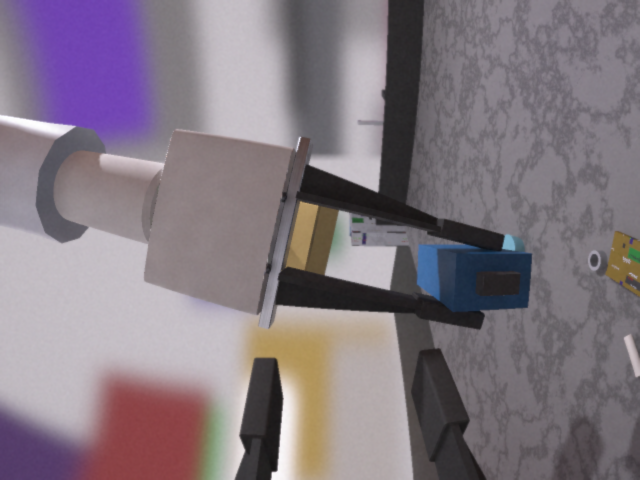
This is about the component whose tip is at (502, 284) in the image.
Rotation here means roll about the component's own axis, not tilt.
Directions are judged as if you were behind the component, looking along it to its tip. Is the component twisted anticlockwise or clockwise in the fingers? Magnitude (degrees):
Clockwise, 12 degrees
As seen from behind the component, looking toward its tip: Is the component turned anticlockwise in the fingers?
No
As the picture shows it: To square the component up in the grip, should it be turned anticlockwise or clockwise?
Clockwise
